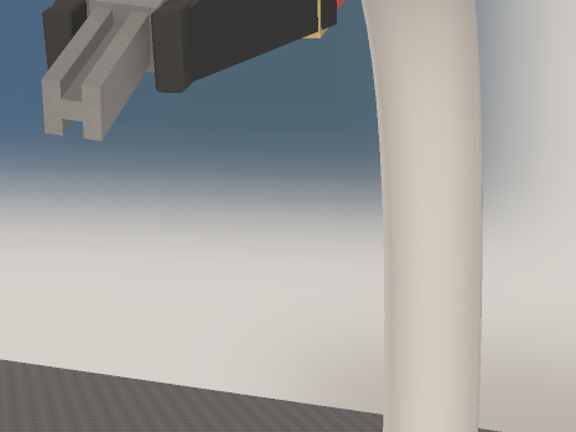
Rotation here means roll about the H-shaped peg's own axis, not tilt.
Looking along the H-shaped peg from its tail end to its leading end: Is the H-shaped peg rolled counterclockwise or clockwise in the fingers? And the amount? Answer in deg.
Counterclockwise, 6.4°
